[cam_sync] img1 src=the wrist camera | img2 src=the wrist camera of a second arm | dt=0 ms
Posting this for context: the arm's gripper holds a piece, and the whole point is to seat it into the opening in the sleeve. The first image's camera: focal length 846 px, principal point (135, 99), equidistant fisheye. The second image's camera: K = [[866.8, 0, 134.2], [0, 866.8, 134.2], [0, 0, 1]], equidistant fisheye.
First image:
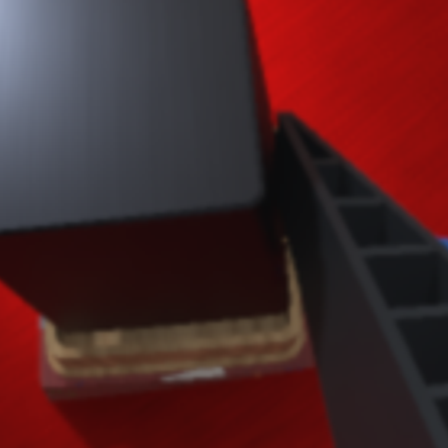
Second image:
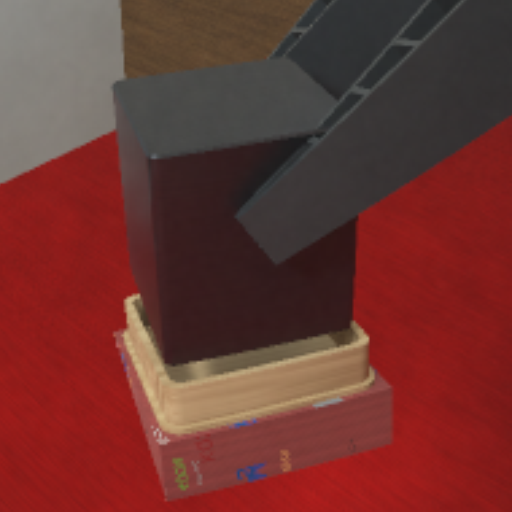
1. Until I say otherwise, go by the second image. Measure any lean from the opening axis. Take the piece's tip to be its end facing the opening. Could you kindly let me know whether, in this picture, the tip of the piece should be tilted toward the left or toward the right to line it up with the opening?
The tip should be tilted toward the right.

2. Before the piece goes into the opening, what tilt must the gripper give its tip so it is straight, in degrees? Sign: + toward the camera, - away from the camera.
+8.4°

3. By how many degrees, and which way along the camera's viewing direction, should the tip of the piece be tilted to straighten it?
8.4° toward the camera

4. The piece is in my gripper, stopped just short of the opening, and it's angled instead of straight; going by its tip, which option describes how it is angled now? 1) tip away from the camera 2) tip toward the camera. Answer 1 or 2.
1

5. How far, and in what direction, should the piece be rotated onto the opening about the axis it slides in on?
1.7 degrees counterclockwise

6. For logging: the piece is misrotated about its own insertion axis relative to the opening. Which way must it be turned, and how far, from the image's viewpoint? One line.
counterclockwise 1.7 degrees
